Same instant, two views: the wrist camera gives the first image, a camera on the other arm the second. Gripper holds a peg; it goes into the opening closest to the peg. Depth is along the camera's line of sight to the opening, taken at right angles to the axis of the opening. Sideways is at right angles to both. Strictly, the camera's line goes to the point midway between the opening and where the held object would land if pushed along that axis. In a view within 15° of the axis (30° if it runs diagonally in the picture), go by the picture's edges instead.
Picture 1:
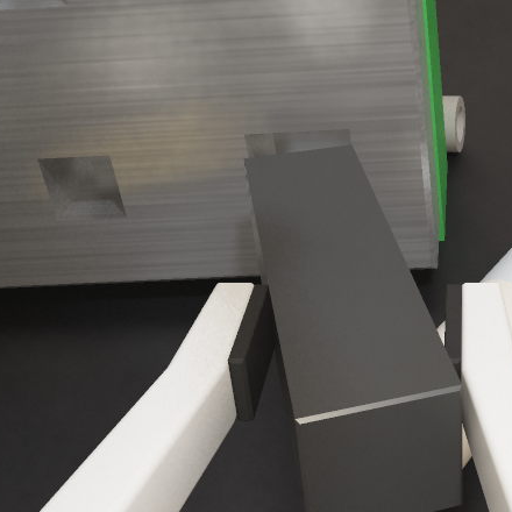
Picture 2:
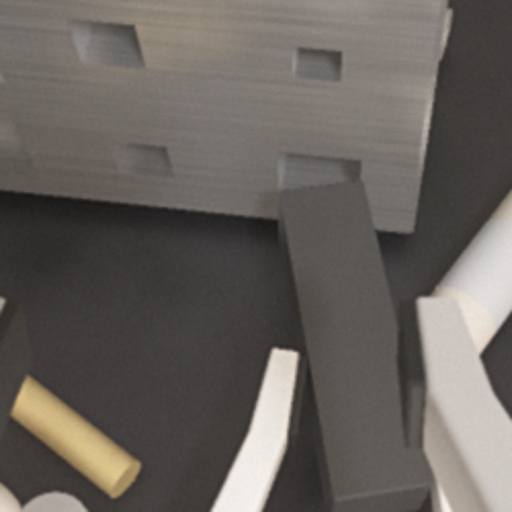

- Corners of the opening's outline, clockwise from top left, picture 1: [244, 134], [349, 129], [361, 219], [261, 224]

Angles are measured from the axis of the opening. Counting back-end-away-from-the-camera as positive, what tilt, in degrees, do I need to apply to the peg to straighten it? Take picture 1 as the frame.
7 degrees

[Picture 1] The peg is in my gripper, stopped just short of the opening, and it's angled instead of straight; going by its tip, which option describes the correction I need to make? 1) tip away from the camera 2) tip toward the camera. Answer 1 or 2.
2
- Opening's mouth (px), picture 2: [319, 178]
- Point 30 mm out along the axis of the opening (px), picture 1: [277, 259]
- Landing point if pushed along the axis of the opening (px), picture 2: [323, 178]

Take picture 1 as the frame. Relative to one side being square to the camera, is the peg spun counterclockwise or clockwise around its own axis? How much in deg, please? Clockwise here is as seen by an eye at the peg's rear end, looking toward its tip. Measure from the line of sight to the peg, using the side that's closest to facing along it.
Clockwise, 10°
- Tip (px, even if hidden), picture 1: [303, 197]

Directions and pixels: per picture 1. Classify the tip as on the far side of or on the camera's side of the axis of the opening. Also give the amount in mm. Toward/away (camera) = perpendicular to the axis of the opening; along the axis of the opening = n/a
Camera's side, 0.5 mm
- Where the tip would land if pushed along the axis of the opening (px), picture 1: [309, 177]

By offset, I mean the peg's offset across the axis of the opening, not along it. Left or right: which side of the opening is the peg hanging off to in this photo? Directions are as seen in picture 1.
right
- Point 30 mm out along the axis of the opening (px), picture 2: [303, 283]

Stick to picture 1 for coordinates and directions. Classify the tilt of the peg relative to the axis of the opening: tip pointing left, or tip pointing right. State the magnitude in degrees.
Left, 16°
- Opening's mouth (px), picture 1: [304, 178]
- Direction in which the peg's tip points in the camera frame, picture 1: [-0.29, -0.44, 0.85]
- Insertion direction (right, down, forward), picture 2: [0.12, -0.84, 0.52]

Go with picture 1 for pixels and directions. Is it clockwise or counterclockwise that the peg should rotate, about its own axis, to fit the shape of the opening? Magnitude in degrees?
Counterclockwise, 3°
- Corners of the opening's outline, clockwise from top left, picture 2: [276, 151], [361, 160], [359, 204], [279, 195]
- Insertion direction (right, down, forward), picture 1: [0.00, -0.48, 0.88]
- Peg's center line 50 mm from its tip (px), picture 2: [357, 395]
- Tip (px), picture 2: [319, 206]

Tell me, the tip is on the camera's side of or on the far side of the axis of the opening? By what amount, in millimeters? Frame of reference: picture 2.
Camera's side, 0.2 mm
